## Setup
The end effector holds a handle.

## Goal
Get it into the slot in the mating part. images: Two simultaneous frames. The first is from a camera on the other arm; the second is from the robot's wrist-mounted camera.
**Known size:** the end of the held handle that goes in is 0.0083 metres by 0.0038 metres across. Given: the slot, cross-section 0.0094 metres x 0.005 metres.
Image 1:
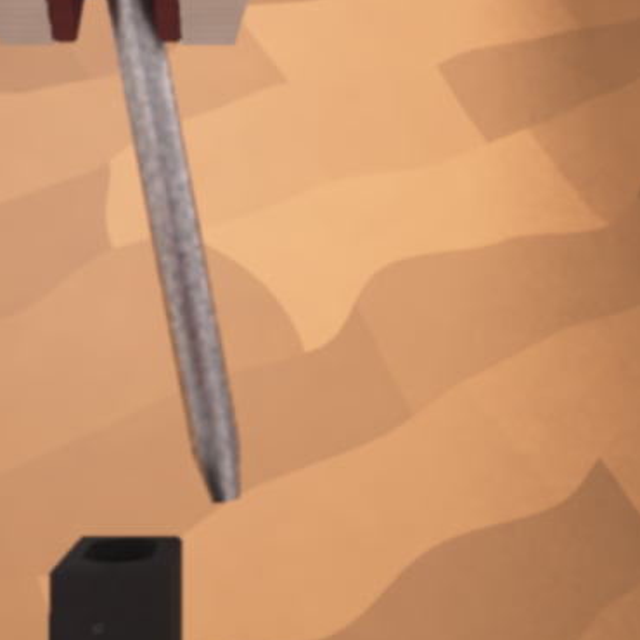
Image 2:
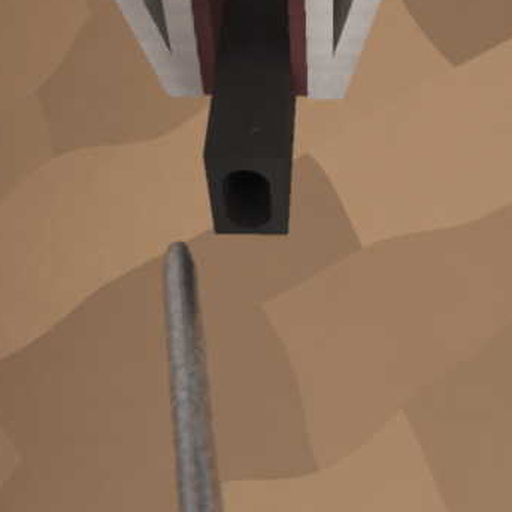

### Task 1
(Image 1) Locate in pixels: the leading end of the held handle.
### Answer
[226, 497]
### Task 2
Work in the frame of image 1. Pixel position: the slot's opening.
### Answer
[121, 549]
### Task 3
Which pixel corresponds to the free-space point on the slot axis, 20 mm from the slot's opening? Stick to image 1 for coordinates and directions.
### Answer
[121, 274]
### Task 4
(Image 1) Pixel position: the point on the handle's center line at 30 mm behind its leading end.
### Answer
[155, 120]
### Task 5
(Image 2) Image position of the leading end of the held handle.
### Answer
[179, 255]
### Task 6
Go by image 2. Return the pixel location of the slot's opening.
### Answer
[247, 199]
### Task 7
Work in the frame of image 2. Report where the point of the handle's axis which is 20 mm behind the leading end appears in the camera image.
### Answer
[194, 419]
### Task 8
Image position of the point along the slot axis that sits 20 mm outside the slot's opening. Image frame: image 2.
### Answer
[231, 364]
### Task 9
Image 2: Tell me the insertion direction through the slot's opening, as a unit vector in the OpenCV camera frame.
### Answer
[-0.01, -0.77, 0.64]
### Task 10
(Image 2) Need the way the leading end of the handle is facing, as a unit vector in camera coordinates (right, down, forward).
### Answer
[-0.20, -0.75, 0.63]
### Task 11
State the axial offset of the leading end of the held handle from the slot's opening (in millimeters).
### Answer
3.0 mm
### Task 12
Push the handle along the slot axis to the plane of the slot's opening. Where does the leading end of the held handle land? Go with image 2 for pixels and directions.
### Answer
[182, 234]
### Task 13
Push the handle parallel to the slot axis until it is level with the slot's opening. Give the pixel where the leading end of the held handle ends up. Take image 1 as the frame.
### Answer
[226, 535]
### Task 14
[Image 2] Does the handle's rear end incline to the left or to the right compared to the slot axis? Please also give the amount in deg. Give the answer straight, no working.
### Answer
right, 11°
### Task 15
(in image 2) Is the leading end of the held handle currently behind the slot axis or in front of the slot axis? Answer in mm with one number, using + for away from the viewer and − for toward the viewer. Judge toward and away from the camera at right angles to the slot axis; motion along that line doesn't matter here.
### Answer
+7.2
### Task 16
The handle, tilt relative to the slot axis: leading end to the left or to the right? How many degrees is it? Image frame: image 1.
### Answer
right, 11°
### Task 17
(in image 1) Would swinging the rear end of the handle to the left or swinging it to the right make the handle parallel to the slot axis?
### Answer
right
